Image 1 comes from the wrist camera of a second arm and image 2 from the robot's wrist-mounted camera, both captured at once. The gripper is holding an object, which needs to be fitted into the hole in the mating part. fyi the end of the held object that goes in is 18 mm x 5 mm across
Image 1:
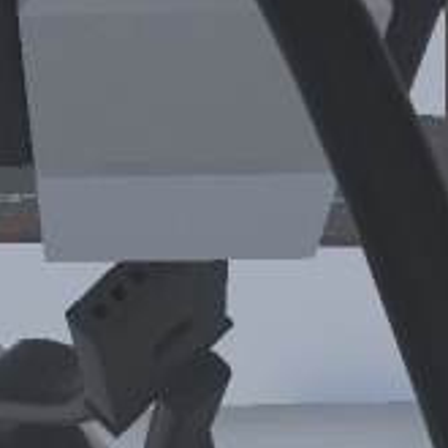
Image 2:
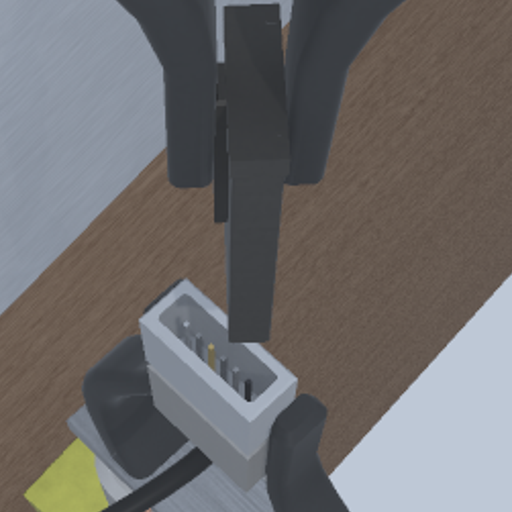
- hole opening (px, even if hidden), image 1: (177, 211)
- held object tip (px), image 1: (147, 266)
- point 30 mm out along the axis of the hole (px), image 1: (163, 362)
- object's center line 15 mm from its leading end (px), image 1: (153, 323)
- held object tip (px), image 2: (246, 282)
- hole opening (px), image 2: (217, 347)
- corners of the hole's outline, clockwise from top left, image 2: (156, 317), (185, 291), (279, 377), (250, 404)
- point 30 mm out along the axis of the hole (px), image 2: (214, 214)
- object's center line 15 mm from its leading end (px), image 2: (250, 193)
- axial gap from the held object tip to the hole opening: 15.2 mm
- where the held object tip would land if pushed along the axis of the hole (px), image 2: (244, 341)
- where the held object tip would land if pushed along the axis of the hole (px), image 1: (152, 177)

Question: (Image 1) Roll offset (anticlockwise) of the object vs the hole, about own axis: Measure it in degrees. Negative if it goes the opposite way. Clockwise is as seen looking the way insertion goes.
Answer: -42.9

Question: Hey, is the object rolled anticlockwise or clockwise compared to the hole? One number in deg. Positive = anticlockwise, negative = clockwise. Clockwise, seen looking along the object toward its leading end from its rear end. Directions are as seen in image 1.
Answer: -42.9

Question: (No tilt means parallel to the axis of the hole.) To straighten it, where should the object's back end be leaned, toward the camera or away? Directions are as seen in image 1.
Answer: It should be leaned toward the camera.

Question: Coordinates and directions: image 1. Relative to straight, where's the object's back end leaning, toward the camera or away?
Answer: It's leaning away from the camera.

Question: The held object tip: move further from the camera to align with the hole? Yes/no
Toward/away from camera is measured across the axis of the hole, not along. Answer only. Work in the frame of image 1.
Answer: no

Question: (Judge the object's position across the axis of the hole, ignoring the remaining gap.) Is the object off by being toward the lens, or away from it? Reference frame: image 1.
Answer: Away from the lens, 3.0 mm.

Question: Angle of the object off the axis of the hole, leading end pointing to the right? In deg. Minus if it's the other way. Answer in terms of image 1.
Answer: -3.7

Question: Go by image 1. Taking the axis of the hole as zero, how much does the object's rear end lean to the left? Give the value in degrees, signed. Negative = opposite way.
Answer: -3.7
